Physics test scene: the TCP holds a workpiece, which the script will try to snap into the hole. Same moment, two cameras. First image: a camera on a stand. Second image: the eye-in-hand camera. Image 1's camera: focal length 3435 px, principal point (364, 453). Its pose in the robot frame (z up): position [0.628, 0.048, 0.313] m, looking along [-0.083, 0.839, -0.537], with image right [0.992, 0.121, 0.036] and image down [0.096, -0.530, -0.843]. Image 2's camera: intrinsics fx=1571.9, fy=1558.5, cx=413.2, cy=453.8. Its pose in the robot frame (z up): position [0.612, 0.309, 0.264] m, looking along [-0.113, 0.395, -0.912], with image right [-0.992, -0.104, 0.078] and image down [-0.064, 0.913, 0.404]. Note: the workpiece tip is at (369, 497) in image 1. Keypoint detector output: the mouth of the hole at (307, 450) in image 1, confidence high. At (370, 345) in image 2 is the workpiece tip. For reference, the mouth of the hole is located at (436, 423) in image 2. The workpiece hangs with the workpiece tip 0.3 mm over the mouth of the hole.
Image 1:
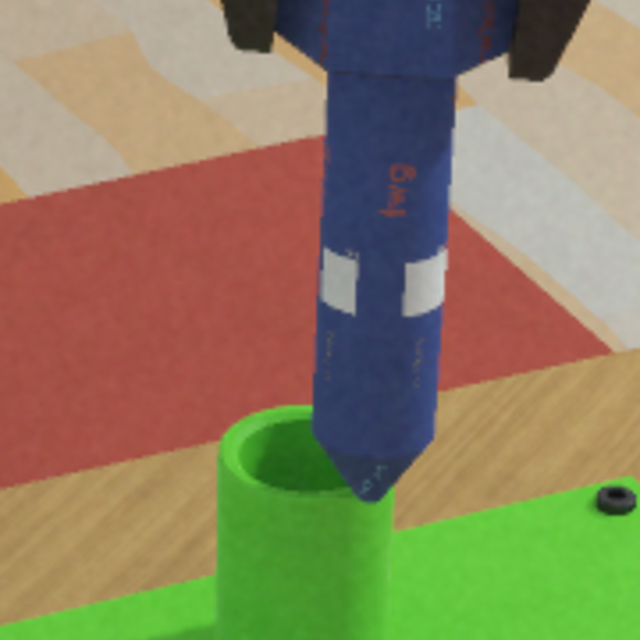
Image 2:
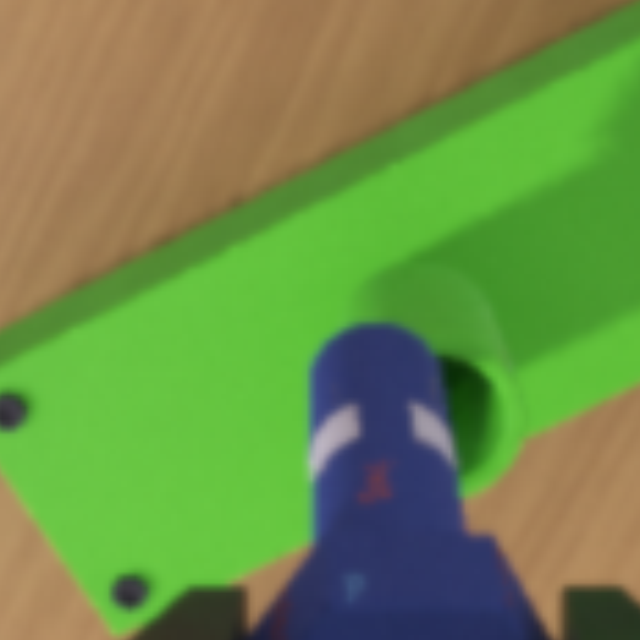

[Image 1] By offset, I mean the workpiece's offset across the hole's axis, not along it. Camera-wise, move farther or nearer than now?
Farther

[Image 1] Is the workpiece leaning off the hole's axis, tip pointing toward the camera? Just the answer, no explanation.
Yes

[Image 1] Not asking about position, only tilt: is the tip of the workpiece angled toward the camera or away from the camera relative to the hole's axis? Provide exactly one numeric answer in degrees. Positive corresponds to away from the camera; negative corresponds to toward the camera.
-7
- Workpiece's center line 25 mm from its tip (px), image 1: (380, 289)
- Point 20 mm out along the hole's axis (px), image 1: (312, 297)
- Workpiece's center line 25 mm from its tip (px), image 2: (382, 463)
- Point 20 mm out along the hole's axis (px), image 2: (455, 500)
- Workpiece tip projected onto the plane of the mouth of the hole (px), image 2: (370, 344)
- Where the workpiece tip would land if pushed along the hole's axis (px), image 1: (369, 499)

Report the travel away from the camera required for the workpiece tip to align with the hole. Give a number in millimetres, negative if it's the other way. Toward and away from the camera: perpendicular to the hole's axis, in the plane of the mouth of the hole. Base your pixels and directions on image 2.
10.8

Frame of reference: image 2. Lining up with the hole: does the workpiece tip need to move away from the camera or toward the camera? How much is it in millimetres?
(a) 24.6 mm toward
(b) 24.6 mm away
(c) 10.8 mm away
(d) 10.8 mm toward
c
